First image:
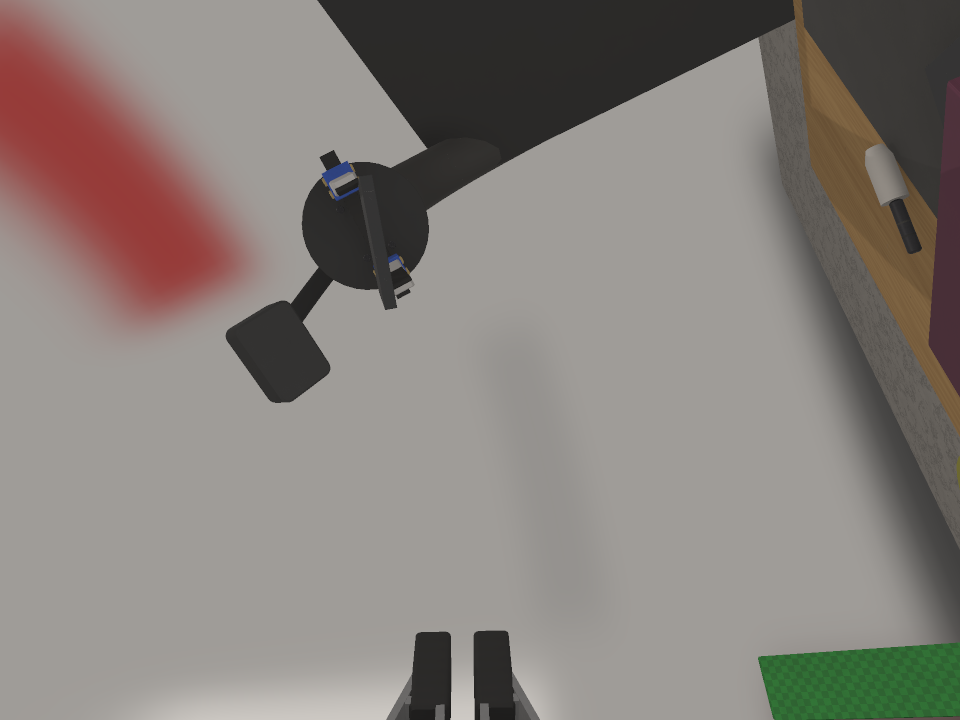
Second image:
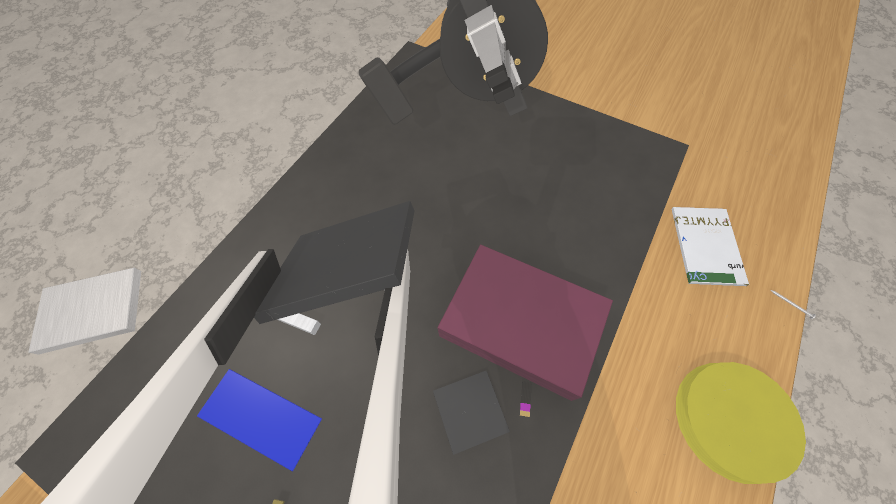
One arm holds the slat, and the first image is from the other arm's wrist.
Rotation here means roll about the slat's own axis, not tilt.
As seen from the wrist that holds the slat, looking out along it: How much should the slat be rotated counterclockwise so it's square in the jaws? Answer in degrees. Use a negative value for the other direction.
-18

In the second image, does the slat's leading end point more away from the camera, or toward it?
Away
